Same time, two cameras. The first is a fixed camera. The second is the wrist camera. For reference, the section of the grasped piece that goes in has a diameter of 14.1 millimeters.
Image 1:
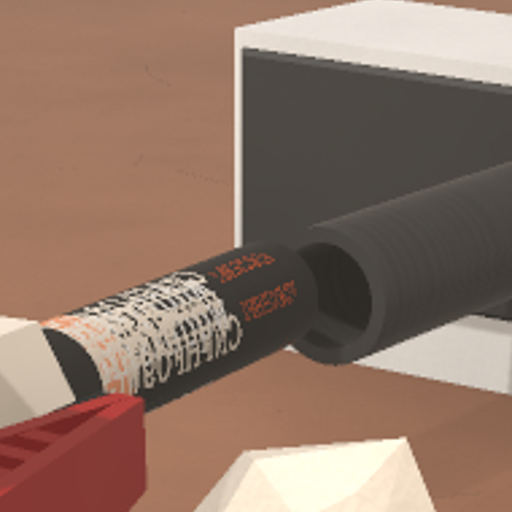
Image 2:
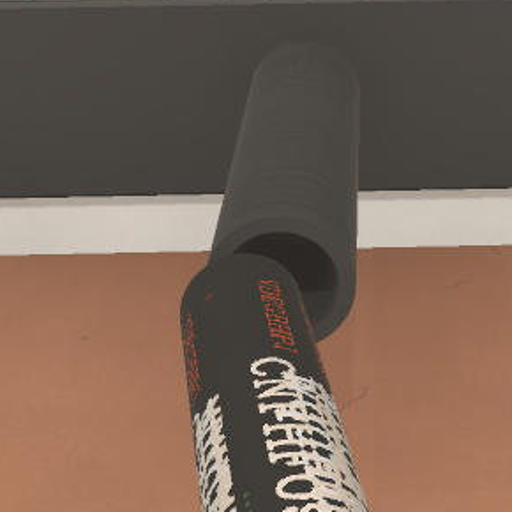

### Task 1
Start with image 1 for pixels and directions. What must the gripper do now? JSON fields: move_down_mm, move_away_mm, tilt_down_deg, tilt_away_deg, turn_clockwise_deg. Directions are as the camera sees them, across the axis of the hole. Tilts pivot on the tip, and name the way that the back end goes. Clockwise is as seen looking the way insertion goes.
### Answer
{"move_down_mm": 2.7, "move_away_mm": -3.2, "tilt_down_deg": -2, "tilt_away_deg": 12, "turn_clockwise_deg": 0}
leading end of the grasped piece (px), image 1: (267, 295)
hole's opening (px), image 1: (325, 296)
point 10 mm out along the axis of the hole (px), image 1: (280, 312)
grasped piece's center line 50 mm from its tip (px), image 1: (83, 374)
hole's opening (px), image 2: (280, 284)
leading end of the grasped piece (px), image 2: (241, 309)
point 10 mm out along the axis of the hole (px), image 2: (274, 330)
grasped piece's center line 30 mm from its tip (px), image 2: (273, 462)
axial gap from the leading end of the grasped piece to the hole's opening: 7.2 mm
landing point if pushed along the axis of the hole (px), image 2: (247, 277)
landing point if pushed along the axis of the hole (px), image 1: (300, 283)
